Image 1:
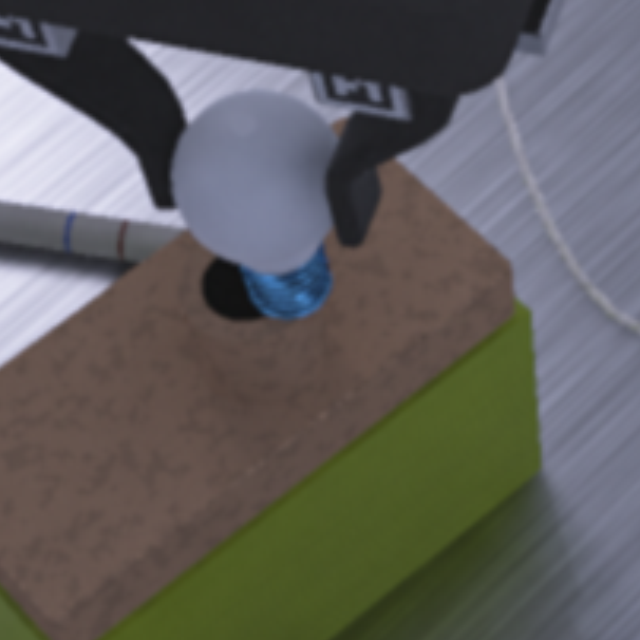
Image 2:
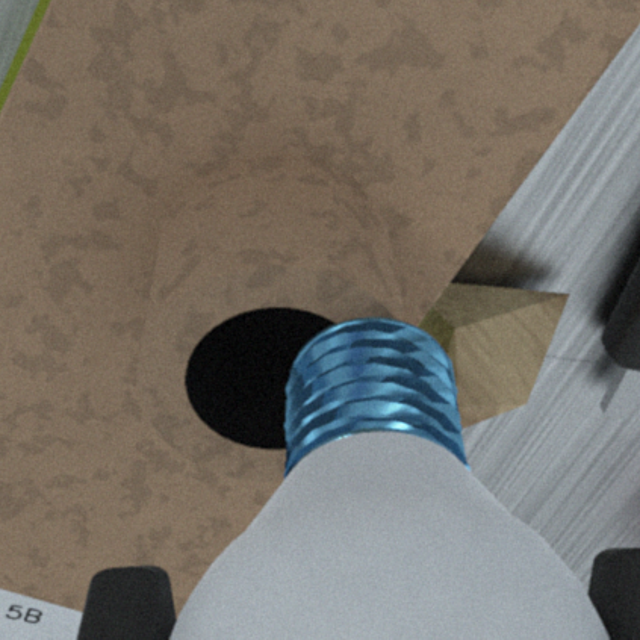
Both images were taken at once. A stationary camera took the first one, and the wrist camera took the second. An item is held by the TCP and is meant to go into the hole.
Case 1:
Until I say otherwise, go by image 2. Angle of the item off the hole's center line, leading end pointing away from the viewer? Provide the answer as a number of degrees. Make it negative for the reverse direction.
-0.9
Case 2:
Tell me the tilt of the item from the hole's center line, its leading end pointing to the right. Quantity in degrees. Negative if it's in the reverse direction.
2.7
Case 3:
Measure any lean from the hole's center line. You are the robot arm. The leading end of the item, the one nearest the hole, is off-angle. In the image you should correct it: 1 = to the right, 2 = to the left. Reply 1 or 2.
2
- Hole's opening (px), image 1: (246, 283)
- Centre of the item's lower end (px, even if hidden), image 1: (291, 286)
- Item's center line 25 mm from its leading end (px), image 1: (270, 214)
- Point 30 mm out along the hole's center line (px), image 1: (226, 195)
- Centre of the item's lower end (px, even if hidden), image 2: (371, 379)
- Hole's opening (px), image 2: (277, 381)
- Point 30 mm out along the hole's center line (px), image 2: (279, 625)
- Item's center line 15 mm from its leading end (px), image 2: (377, 487)
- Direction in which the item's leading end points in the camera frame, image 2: [-0.06, -0.56, 0.83]
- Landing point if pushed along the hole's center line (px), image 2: (369, 370)
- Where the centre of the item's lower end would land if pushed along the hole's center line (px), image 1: (292, 290)
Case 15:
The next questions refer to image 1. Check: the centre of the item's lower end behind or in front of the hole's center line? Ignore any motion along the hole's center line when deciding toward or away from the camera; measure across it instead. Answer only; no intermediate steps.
In front
